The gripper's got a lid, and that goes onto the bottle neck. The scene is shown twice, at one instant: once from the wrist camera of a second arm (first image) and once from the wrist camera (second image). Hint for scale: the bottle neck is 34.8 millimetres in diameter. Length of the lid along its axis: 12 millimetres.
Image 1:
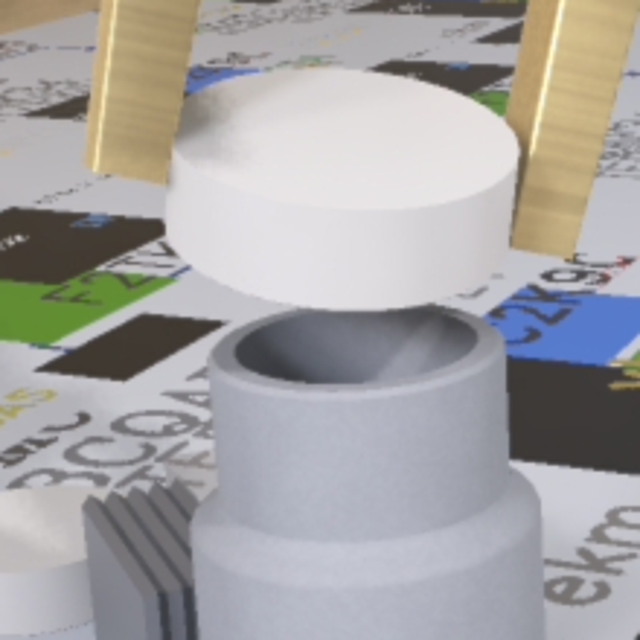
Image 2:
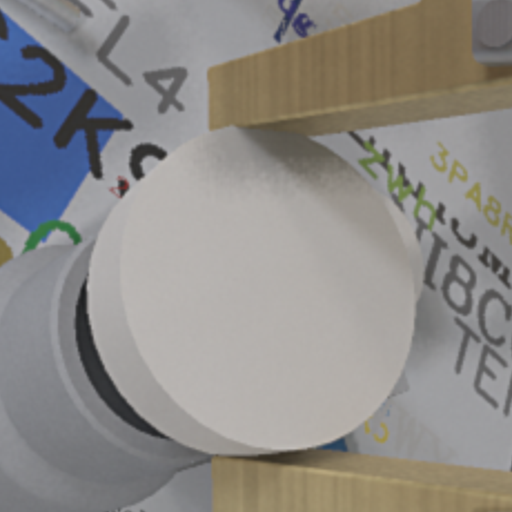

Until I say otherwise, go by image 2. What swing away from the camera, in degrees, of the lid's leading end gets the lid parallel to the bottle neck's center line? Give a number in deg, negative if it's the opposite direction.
-13
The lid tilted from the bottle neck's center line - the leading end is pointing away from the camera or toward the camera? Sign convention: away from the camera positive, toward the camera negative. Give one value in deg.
13
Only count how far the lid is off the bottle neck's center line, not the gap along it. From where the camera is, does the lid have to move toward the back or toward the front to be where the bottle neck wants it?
front
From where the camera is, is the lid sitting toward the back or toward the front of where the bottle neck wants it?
back
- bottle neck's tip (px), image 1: [356, 343]
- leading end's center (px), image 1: [338, 230]
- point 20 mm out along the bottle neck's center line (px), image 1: [346, 177]
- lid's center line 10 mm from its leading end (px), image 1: [344, 151]
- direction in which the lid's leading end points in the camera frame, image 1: [-0.12, 0.88, 0.46]
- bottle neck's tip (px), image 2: [168, 337]
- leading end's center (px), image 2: [235, 303]
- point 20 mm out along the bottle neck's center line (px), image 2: [257, 295]
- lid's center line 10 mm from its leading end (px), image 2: [270, 287]
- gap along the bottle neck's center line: 13.3 mm
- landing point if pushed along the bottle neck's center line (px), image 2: [178, 330]
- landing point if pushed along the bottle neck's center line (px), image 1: [345, 339]
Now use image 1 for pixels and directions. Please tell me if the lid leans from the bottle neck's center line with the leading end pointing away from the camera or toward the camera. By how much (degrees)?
12 degrees away
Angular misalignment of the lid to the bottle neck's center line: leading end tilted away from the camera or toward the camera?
away
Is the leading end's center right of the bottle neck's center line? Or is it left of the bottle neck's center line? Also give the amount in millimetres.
1.3 mm left
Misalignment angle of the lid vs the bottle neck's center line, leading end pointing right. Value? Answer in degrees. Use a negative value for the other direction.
-7
